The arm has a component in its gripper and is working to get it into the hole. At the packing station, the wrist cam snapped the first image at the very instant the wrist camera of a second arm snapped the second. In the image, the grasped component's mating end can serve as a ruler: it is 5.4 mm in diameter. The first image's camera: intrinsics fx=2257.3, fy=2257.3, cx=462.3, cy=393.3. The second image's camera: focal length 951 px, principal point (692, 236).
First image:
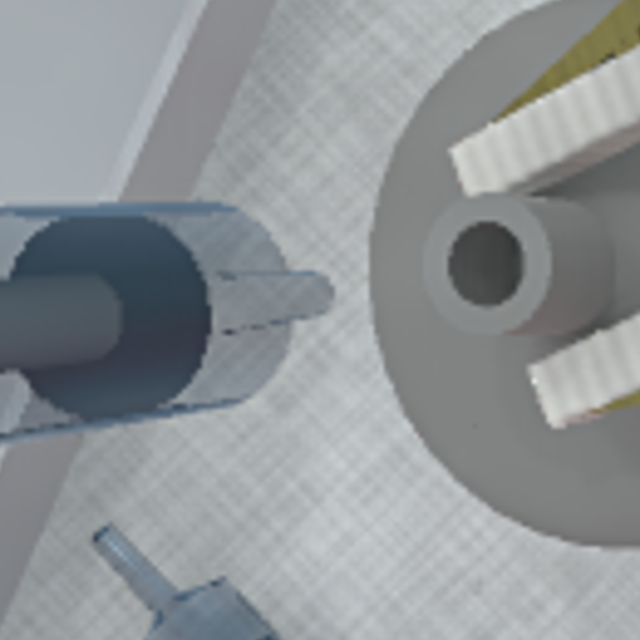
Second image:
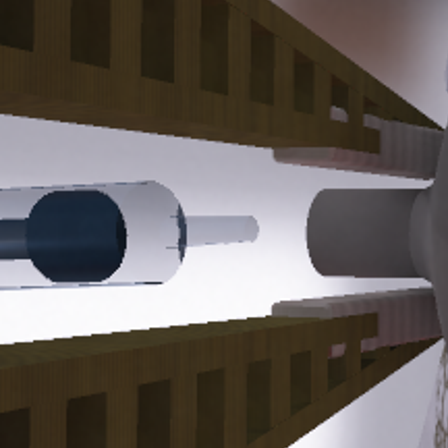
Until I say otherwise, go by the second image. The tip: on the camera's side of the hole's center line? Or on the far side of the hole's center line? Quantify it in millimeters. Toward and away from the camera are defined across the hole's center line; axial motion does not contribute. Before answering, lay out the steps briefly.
The second image: tip at (251, 229), hole at (327, 232)
The first image: tip at (315, 294), hole at (486, 264)
Let g be the gap along the axis, d the offset away from the second image's camera, and s the offset downward in the second image
s ≈ -0.5 mm
In the second image it looks 12.3 mm out along the axis: 0.9 g - 0.44 d = 12.3
In the first image it looks 16.0 mm out along the axis: 0.45 g + 0.82 d - 0.37 s = 16.0
Solving: g = 18.2 mm, d = 9.3 mm
=> 9.3 mm to the far side
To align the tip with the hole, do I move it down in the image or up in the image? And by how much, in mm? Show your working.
Tip at (251, 229), hole at (327, 232)
Gap along the axis ≈ 18.2 mm
Pushed straight in, it lands at (353, 230)
Its miss has a component of 2.8 px up in the image
Scale that way ≈ 6.02 px/mm
Offset = 2.8 / 6.02 = 0.5 mm
=> 0.5 mm down
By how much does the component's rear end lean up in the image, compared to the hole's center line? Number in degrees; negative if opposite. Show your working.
Tip at (251, 229)
30 mm back along its center line: (92, 235)
If it were straight, that would be at (88, 227)
The difference has a component of 8.5 px down in the image
At about 5.69 px/mm, that's 8.5 / 5.69 = 1.5 mm
Its rear end leans asin(1.5 / 30) = 3° that way, so its tip points up in the image
=> -3
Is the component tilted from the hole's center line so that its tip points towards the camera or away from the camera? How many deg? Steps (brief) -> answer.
Tip at (251, 229)
30 mm back along its center line: (92, 235)
If it were straight, that would be at (88, 227)
The difference has a component of 3.7 px away from the camera
At about 4.07 px/mm, that's 3.7 / 4.07 = 0.9 mm
Its rear end leans asin(0.9 / 30) = 2° that way, so its tip points towards the camera
=> 2° towards
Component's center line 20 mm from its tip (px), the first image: (194, 306)
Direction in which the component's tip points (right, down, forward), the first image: [0.46, -0.09, 0.88]
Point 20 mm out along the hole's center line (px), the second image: (209, 231)
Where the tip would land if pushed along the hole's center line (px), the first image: (407, 295)
